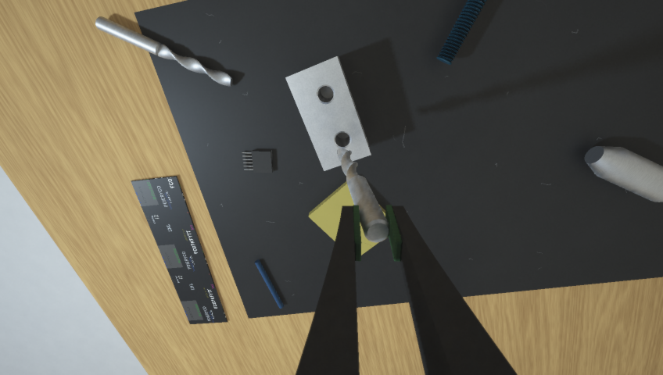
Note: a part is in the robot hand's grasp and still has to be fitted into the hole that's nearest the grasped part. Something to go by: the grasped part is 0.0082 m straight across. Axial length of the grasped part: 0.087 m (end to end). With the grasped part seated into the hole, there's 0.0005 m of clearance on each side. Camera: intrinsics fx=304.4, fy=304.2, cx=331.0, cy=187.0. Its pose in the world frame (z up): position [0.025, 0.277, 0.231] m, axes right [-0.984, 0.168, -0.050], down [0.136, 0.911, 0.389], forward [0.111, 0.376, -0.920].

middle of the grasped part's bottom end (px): (343, 151)
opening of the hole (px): (342, 140)
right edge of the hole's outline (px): (350, 140)
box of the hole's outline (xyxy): [335, 132, 350, 147]
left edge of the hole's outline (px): (335, 139)
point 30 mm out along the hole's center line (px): (341, 154)
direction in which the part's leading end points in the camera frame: [-0.08, -0.39, 0.92]

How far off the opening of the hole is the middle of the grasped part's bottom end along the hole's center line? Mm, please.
Unclear from nearly end-on: roughly 7 to 26 mm. A look from the side would help.
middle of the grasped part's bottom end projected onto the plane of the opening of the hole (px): (344, 144)
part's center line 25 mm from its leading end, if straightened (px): (343, 166)

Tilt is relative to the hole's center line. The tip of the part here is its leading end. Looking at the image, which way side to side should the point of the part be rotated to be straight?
Right

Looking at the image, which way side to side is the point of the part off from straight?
Left

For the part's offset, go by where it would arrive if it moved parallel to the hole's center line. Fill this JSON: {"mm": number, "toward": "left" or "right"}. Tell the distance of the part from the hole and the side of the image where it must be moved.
{"mm": 1, "toward": "left"}

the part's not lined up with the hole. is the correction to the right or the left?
to the left

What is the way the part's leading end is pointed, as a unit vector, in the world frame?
[0.13, -0.02, -0.99]

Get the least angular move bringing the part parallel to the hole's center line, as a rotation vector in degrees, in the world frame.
[1, 7, 0]

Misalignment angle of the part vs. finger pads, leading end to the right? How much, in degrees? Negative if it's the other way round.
-8

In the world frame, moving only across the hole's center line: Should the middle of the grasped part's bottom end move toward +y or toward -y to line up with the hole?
-y

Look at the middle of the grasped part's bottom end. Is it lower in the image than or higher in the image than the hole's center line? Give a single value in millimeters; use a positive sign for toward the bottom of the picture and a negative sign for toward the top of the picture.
3
